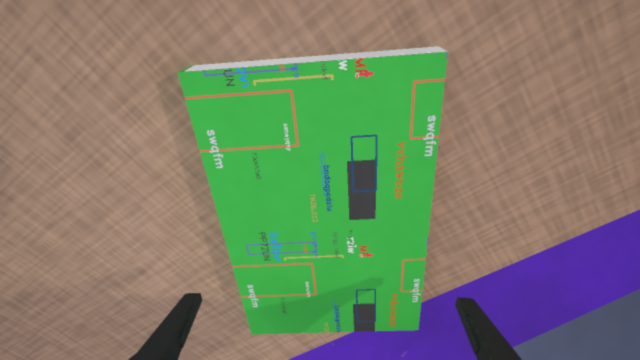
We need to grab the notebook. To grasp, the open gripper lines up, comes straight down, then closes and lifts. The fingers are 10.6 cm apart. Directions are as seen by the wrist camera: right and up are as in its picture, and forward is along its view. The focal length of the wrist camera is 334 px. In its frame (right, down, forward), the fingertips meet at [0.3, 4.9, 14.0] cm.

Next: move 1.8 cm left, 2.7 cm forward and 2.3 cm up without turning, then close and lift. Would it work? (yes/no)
no

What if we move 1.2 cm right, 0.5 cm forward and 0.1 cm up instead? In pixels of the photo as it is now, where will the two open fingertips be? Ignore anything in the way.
[232, 289] and [478, 293]
